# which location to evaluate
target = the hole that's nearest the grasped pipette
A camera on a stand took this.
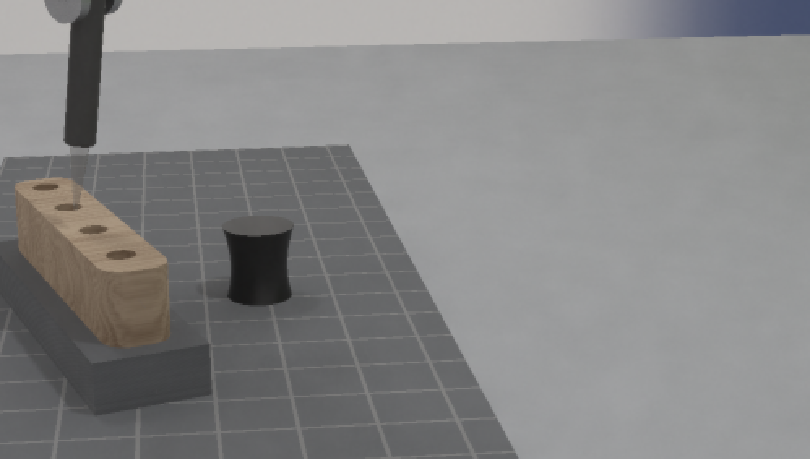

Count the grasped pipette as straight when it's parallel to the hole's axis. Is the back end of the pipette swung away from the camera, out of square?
Yes
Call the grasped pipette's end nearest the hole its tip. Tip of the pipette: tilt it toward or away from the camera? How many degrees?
Away, 3°
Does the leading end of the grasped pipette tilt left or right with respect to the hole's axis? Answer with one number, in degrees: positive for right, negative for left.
-7
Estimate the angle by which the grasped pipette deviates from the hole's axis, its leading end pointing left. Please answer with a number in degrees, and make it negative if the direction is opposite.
7
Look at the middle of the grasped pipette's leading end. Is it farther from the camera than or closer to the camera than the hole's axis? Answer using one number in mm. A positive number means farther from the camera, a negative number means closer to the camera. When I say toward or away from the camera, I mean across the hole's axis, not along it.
1.5
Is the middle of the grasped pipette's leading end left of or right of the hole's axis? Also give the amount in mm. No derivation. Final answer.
left, 6.0 mm
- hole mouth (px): (93, 229)
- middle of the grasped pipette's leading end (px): (75, 209)
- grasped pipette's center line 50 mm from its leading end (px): (84, 77)
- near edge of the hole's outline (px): (93, 233)
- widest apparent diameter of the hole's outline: 29 px
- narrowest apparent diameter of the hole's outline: 8 px
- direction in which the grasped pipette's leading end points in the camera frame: [-0.09, 0.97, 0.23]
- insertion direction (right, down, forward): [0.02, 0.95, 0.31]
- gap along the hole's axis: 7.8 mm
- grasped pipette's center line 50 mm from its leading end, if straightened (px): (67, 78)
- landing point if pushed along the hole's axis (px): (77, 229)
